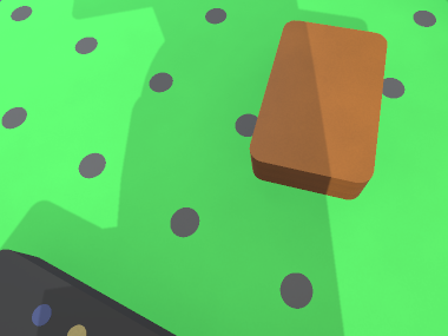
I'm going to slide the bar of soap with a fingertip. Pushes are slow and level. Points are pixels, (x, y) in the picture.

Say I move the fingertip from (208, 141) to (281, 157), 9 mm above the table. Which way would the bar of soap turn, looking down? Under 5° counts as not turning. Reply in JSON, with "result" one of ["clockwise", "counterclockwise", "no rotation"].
{"result": "counterclockwise"}
